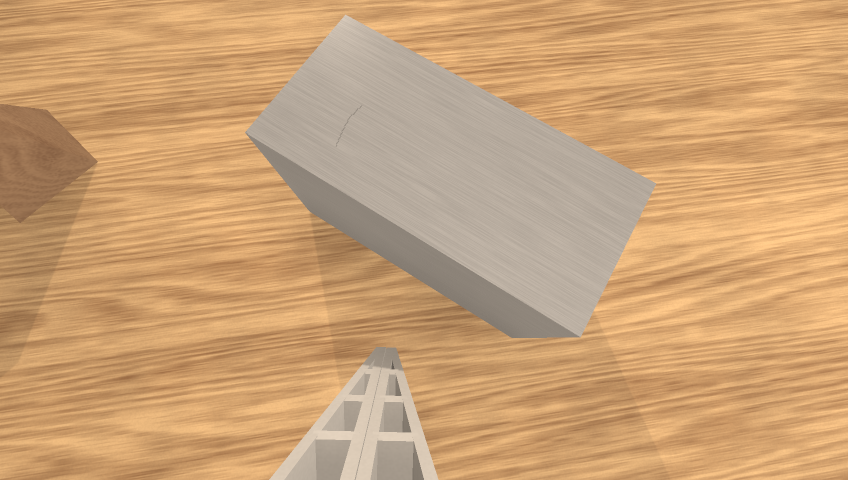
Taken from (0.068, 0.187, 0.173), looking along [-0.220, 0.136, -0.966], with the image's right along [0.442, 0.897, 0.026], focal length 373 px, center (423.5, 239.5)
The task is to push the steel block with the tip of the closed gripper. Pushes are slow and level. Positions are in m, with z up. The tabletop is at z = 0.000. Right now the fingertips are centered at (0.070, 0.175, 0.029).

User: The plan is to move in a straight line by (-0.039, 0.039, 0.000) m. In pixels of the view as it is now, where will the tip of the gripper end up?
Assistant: (433, 223)

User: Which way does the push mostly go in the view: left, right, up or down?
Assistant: up

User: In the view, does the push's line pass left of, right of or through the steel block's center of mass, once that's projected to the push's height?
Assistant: Through it

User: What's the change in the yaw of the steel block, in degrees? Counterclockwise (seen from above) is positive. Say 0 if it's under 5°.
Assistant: 0

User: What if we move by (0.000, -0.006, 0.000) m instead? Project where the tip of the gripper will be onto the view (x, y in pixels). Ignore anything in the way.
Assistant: (370, 365)

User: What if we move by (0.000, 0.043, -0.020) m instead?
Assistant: (479, 309)
